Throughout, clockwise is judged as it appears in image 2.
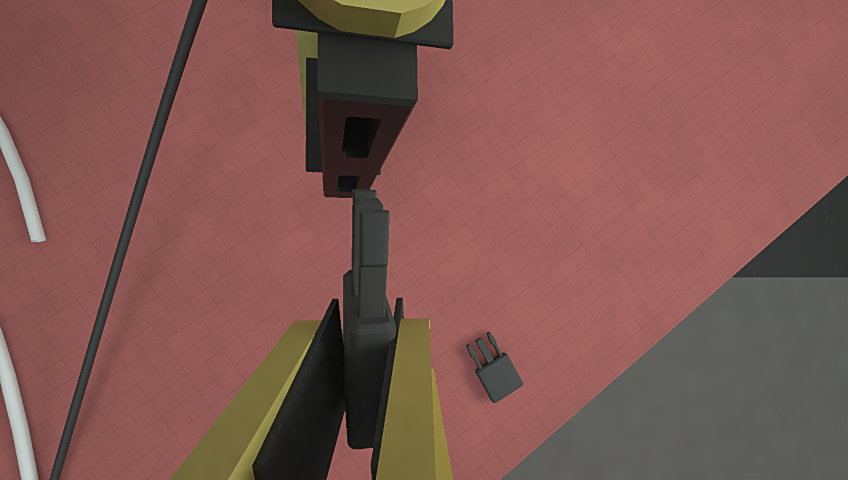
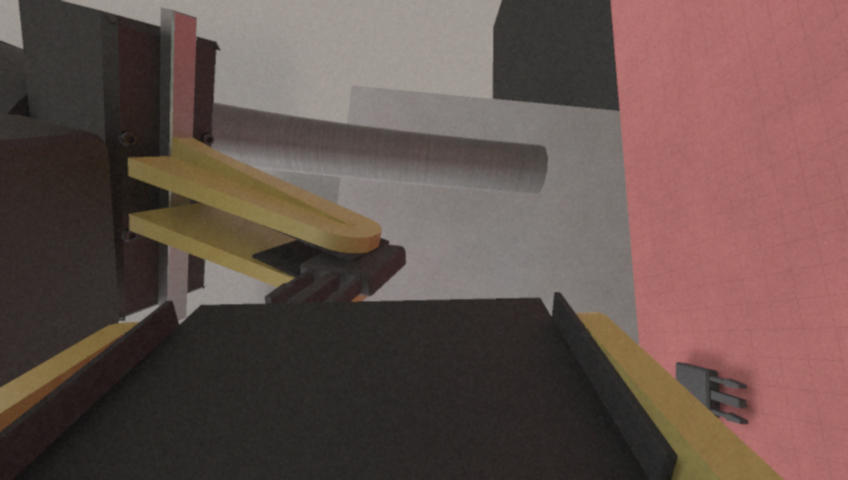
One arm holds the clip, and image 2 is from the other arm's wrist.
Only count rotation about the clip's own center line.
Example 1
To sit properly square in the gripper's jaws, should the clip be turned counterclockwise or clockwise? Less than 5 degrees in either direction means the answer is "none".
Clockwise
